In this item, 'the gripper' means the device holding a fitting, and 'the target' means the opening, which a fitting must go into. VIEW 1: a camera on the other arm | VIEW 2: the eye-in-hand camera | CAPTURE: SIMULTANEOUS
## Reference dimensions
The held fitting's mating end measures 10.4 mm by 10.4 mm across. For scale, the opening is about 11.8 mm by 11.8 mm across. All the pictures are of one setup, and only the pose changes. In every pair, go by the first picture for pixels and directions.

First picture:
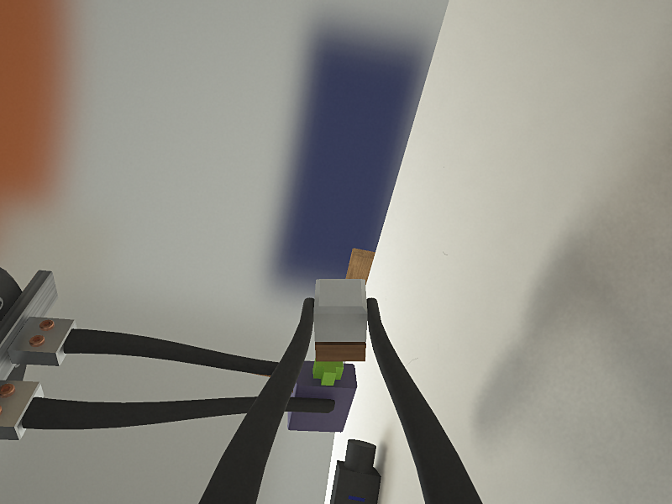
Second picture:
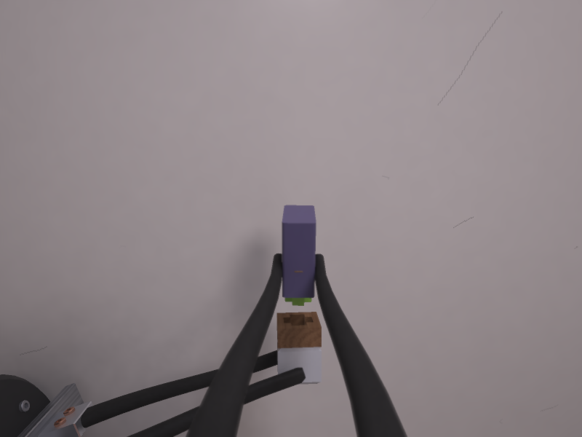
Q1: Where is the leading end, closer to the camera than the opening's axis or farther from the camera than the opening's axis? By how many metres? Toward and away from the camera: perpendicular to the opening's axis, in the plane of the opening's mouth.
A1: 0.000 m
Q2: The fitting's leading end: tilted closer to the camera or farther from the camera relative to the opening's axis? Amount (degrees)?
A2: 0 degrees
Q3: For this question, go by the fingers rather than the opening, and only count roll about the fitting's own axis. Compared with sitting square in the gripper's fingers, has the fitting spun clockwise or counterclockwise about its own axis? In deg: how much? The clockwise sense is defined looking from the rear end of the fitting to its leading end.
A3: 0 degrees
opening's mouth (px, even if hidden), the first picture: [340, 343]
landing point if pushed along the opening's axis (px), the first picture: [329, 343]
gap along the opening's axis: 0.010 m

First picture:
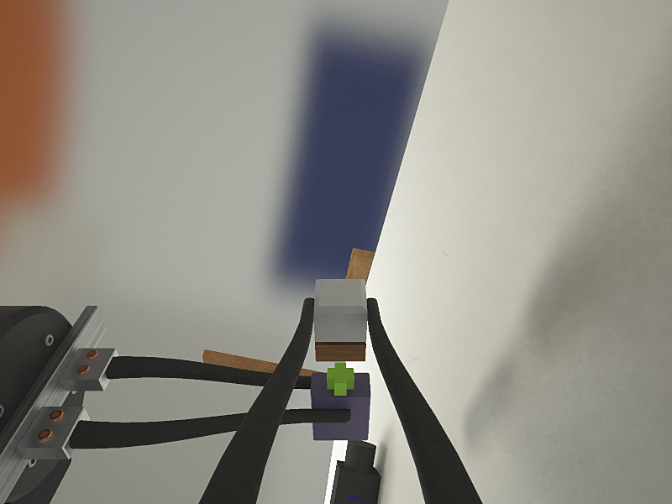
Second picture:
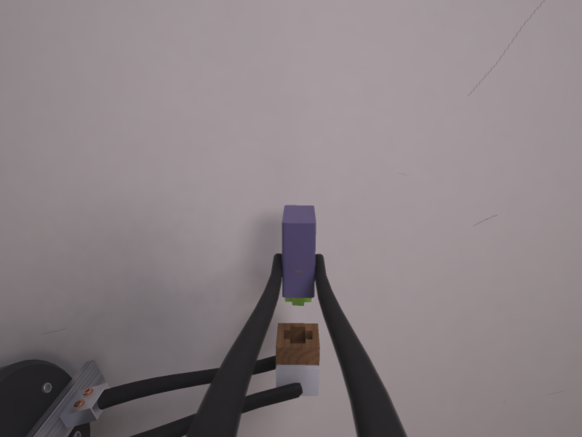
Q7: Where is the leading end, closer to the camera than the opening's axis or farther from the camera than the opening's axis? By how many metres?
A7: 0.000 m
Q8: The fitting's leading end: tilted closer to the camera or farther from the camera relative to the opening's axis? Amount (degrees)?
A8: 0 degrees
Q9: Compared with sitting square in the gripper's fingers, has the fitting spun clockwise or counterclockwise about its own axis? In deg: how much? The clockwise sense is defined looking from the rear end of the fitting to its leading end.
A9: 0 degrees
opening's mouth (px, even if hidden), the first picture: [340, 343]
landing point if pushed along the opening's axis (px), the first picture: [340, 343]
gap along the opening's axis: 0.016 m

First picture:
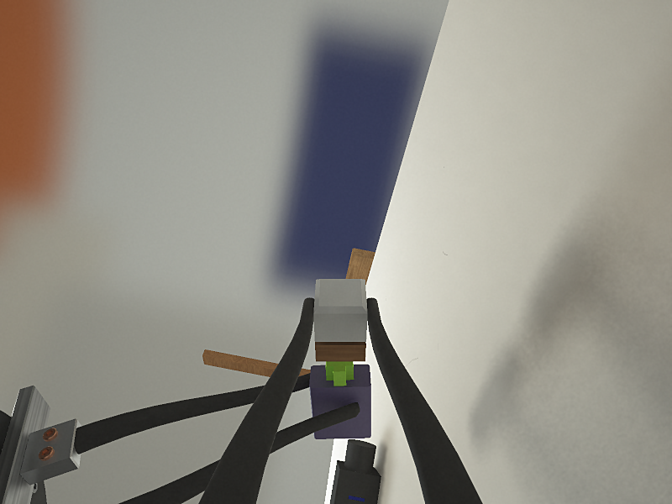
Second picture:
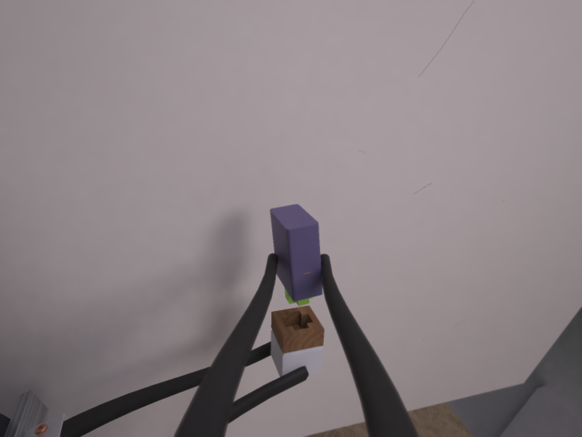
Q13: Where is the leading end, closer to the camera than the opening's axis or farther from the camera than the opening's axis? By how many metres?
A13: 0.001 m farther
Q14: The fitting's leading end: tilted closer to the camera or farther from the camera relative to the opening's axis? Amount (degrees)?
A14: 6 degrees farther
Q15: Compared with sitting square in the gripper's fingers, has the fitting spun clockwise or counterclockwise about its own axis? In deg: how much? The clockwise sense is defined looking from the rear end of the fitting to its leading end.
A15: 19 degrees counterclockwise
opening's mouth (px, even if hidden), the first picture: [340, 343]
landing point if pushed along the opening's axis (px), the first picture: [339, 341]
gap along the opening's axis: 0.011 m
